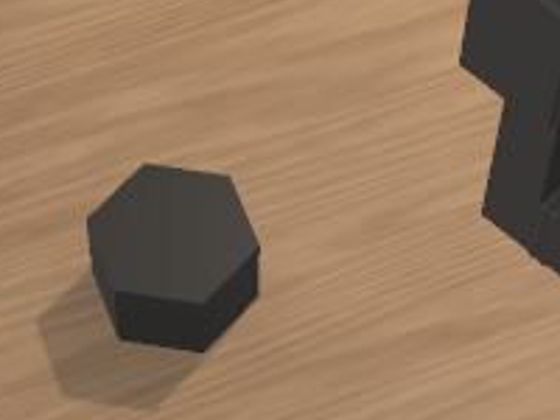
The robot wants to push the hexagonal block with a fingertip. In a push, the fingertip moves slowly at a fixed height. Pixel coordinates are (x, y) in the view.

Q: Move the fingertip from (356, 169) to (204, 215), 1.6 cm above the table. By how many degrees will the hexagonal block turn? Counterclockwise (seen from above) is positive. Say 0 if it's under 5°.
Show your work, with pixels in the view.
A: In the view, it goes mostly left.
The center of mass is at (173, 258).
The push's line passes above the center of mass.
Pushing left, above the center of mass, turns it counterclockwise.
Answer: 21
